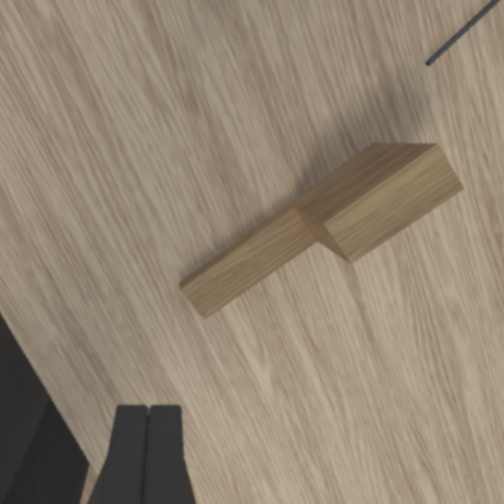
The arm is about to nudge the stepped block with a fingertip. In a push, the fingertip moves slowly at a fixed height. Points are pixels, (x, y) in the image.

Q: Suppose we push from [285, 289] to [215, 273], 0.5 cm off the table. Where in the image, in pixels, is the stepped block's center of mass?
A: [332, 214]

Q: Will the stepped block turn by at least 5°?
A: Yes.
